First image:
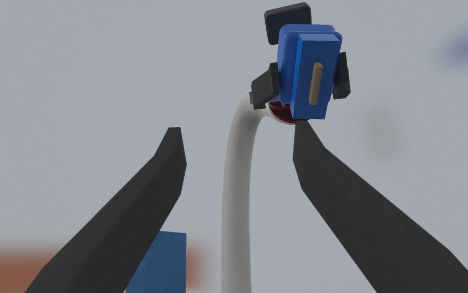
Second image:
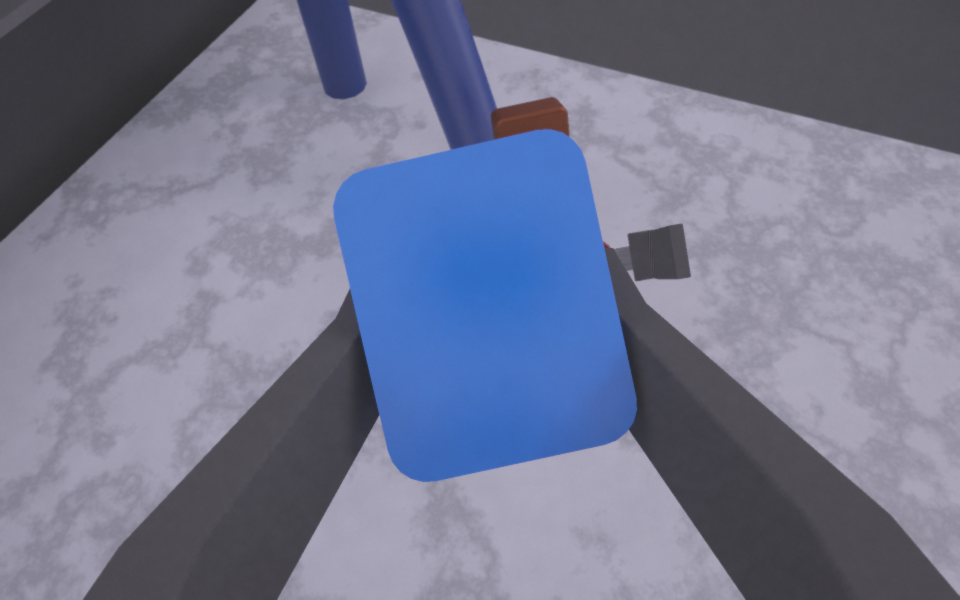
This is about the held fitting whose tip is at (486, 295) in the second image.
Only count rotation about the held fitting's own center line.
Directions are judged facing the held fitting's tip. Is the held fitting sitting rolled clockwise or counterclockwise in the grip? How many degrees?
10° clockwise

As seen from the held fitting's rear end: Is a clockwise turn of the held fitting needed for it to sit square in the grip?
yes

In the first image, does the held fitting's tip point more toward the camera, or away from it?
toward

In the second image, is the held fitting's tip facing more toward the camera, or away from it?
away

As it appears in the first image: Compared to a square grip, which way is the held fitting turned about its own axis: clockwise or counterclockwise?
clockwise

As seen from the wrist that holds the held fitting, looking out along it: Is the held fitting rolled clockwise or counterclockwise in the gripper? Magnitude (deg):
10° counterclockwise
